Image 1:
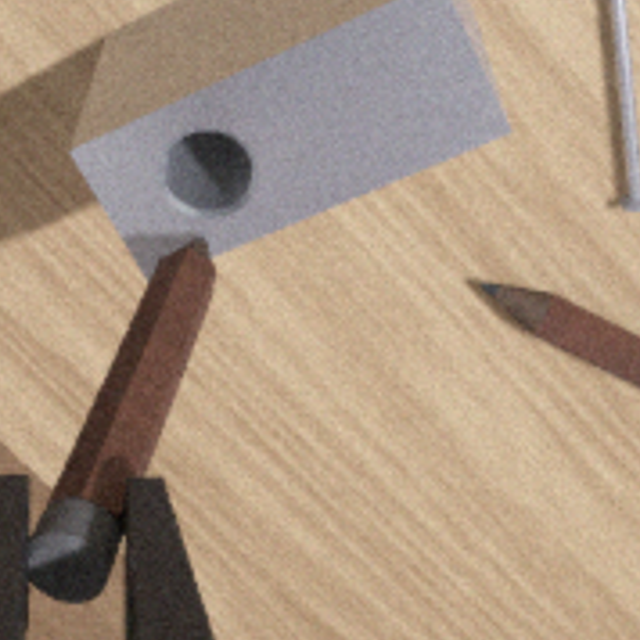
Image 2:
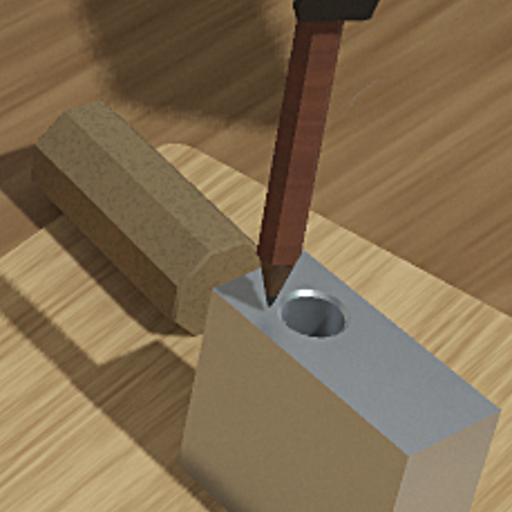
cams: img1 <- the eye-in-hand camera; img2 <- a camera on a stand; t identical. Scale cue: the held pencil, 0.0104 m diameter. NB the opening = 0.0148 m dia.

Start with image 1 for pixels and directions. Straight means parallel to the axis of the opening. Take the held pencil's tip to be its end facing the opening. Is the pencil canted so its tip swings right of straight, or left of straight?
Right
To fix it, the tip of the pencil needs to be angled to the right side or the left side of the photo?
It needs to be angled to the left side.
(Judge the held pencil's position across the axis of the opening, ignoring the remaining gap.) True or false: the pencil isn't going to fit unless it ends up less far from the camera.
True
